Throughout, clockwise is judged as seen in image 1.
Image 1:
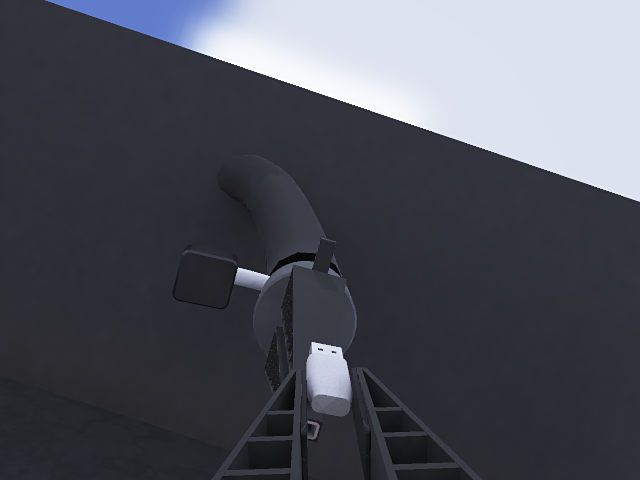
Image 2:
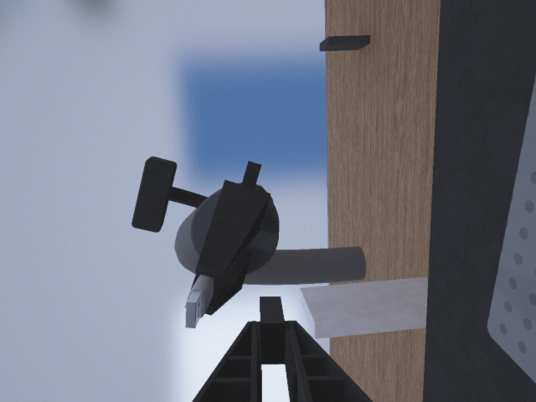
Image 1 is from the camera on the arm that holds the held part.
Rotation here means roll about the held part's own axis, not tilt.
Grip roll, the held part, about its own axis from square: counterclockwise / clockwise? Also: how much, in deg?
13 degrees clockwise
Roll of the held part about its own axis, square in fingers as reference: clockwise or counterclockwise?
Clockwise
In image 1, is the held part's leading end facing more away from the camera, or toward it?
Away
